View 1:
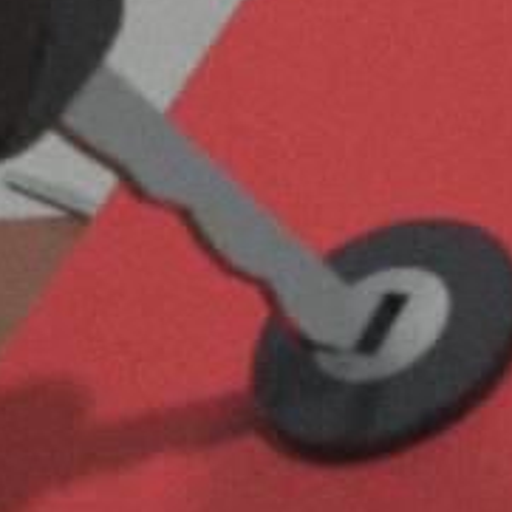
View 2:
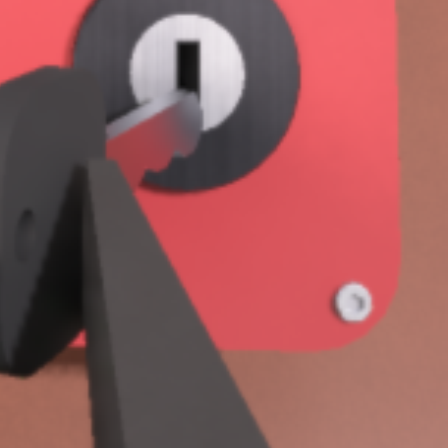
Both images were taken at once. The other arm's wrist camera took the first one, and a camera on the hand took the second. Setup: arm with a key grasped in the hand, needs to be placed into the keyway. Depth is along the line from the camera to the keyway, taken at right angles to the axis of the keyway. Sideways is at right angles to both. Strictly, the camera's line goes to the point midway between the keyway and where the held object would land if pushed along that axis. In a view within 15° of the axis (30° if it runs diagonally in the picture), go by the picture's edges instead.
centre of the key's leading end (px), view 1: [348, 343]
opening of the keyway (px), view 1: [380, 324]
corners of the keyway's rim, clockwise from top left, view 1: [386, 291], [412, 294], [374, 357], [348, 354]
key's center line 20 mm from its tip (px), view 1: [170, 181]
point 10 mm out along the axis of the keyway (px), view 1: [331, 244]
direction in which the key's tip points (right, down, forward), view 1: [0.69, 0.58, 0.44]
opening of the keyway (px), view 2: [187, 73]
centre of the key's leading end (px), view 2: [192, 118]
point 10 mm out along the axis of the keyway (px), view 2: [200, 93]
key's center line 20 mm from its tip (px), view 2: [128, 157]
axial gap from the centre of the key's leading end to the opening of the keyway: 2.5 mm
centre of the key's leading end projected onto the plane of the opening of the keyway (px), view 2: [189, 112]
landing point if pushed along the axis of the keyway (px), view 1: [360, 361]
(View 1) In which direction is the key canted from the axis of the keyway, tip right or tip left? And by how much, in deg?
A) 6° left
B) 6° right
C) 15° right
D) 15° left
C
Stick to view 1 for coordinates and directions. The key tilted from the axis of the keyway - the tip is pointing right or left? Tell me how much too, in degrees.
15° right
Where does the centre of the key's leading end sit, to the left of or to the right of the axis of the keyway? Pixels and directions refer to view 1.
left
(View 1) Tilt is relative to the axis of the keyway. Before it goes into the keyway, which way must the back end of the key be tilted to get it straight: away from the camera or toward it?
The back end must be tilted 22° toward the camera.
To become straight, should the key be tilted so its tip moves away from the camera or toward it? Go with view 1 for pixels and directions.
It should be tilted so its tip moves away from the camera.
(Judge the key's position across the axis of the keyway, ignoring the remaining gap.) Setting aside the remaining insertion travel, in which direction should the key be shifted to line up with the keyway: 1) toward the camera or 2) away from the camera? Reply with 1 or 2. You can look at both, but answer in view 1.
2
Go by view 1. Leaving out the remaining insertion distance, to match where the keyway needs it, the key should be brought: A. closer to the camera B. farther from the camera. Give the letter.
B
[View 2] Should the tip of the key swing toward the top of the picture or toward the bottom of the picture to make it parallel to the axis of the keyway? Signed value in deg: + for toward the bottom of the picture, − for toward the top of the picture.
-1
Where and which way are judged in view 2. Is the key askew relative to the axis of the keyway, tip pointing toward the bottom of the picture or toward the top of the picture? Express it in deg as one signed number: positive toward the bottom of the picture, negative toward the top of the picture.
1
